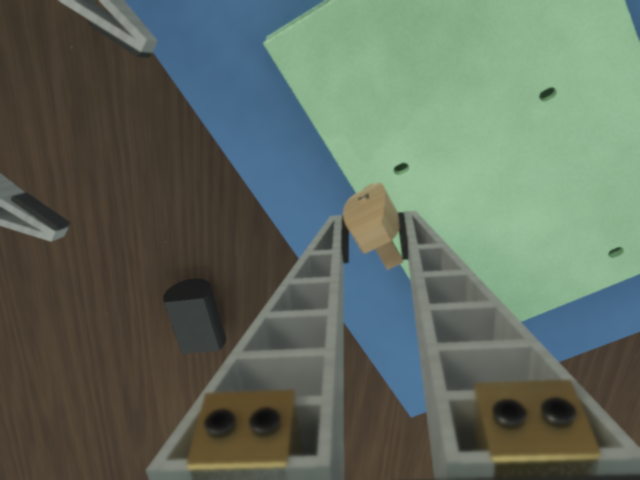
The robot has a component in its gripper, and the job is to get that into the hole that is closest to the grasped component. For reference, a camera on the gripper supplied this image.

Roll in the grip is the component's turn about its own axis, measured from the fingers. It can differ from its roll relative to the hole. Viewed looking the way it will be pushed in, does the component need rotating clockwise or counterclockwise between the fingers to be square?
clockwise

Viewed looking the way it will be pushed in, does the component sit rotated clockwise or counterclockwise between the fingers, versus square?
counterclockwise

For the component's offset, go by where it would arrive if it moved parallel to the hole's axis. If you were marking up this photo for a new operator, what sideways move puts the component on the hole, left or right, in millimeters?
Right, 11.4 mm

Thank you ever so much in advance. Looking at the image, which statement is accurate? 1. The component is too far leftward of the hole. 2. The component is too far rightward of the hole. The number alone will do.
1

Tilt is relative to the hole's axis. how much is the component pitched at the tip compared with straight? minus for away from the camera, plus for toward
-7°

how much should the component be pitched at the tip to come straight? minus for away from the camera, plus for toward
+7°

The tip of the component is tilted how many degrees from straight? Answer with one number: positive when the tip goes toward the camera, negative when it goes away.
-7°
